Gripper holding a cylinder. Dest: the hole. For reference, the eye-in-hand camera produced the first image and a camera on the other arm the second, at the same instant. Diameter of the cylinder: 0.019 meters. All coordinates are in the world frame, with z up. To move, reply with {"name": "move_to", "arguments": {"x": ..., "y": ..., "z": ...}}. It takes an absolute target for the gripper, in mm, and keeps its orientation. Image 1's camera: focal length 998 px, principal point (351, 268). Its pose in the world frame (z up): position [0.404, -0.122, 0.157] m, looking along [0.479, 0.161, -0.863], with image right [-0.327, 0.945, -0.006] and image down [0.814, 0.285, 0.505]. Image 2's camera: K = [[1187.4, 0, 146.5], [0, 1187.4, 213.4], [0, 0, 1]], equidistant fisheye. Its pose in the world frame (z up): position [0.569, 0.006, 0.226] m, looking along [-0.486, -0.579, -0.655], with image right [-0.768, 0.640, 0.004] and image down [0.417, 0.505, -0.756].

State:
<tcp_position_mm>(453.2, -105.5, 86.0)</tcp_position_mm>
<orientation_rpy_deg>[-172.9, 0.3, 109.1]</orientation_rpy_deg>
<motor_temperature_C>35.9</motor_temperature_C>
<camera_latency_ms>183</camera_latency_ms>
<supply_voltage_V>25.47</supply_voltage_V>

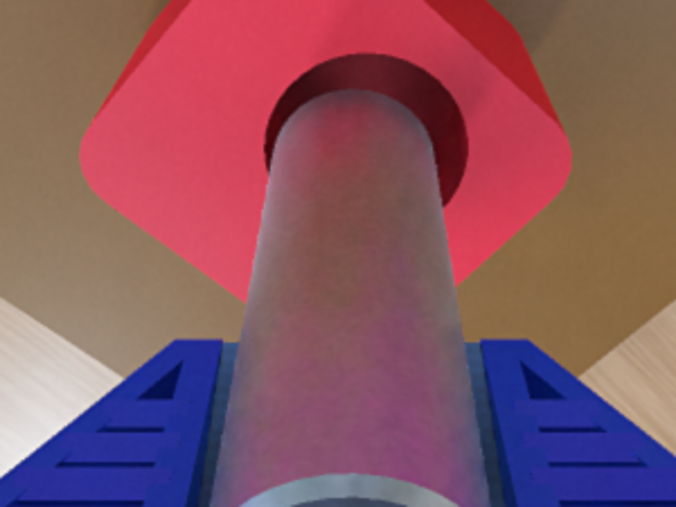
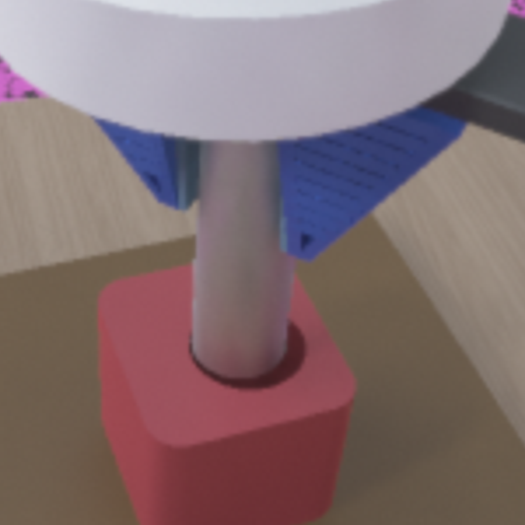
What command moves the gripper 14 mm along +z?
{"name": "move_to", "arguments": {"x": 453.2, "y": -105.5, "z": 100.0}}

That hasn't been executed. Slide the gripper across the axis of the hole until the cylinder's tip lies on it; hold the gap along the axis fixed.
{"name": "move_to", "arguments": {"x": 451.5, "y": -104.5, "z": 86.0}}

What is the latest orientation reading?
[-172.9, 0.3, 109.1]
